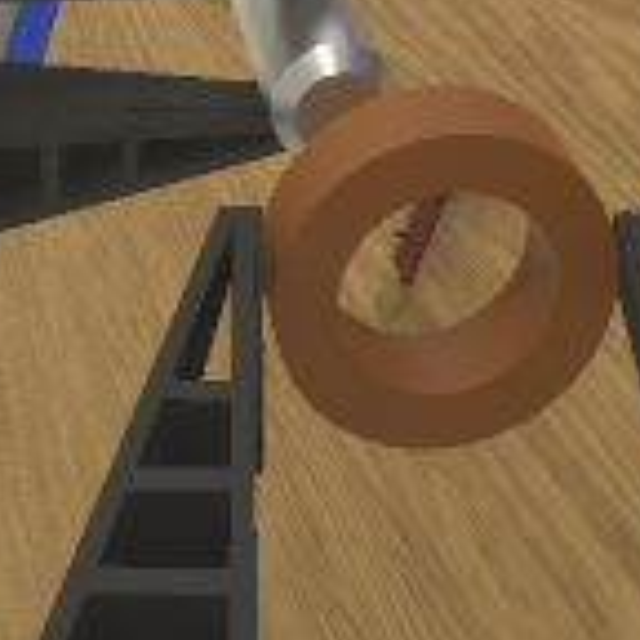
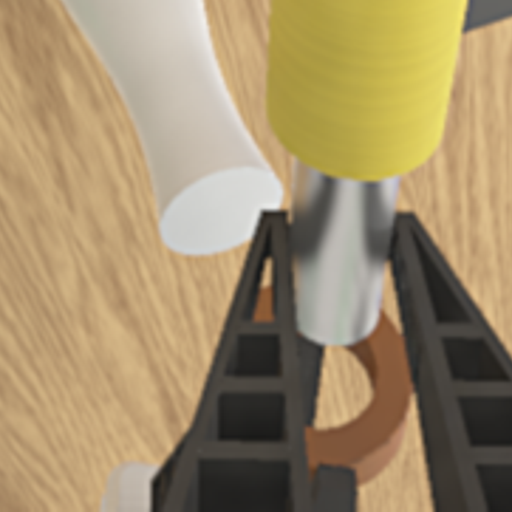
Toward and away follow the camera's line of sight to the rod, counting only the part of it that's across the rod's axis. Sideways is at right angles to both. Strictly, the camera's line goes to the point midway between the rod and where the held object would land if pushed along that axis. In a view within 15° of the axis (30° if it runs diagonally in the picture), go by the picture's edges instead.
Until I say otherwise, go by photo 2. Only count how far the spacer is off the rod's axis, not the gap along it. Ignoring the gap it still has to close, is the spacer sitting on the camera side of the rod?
No

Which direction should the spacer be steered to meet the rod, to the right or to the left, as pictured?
It should be steered to the right.

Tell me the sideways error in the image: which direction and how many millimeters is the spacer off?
Left, 1 mm
